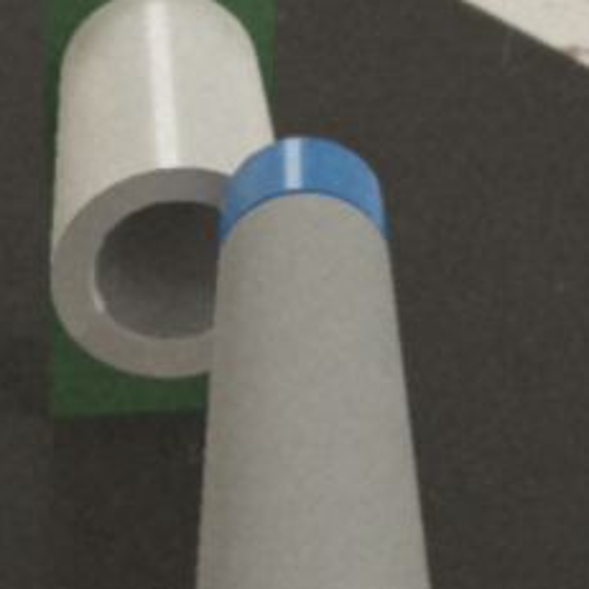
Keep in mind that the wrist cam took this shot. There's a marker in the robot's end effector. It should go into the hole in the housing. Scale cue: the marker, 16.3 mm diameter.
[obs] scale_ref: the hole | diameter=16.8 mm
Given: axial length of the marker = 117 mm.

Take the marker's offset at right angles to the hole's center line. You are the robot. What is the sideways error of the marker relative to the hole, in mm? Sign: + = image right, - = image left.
+14 mm
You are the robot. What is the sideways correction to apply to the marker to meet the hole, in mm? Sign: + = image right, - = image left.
-14 mm
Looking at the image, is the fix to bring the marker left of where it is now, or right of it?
The fix is to bring it left.
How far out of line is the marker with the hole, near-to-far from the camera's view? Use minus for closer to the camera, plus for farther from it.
-6 mm
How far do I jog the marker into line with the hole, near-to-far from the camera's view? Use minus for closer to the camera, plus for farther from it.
+6 mm
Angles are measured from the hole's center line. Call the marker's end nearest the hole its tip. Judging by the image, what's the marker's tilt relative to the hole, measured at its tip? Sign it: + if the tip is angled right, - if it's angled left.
6°
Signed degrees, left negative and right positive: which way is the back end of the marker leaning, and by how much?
-6°
